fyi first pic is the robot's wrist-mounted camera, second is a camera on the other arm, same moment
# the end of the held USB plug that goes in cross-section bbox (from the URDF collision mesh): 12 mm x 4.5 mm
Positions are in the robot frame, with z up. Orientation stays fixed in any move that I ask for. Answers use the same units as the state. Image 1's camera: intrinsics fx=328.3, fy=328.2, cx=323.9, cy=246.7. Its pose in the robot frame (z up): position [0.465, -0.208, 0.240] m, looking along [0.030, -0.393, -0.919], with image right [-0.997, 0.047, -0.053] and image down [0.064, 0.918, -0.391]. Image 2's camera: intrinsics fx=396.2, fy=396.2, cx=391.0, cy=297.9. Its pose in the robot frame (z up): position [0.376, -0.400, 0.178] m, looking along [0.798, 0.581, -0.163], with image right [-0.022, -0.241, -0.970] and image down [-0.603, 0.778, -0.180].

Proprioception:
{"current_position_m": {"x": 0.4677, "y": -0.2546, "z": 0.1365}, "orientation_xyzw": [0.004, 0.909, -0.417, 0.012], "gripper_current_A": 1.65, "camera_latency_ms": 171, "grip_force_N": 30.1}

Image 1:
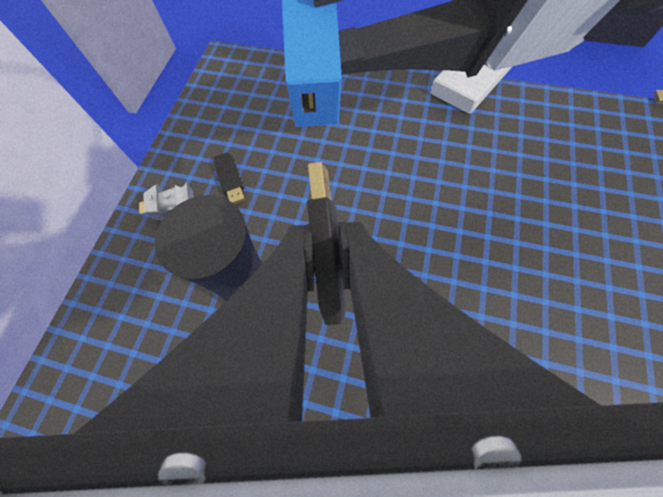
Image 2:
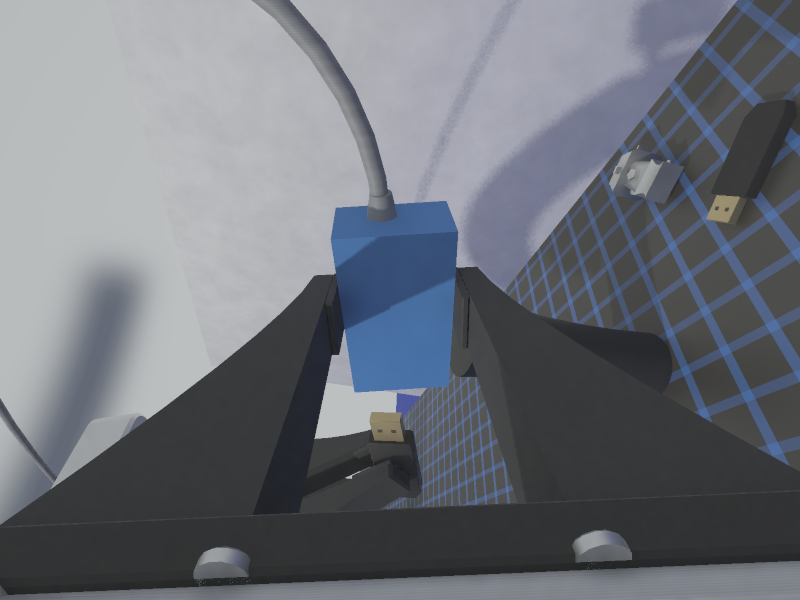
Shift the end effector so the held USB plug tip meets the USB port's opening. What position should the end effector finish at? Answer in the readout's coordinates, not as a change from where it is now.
{"x": 0.4699, "y": -0.2798, "z": 0.1403}

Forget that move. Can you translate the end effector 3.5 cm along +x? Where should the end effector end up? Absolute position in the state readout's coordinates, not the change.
{"x": 0.5027, "y": -0.2546, "z": 0.1365}
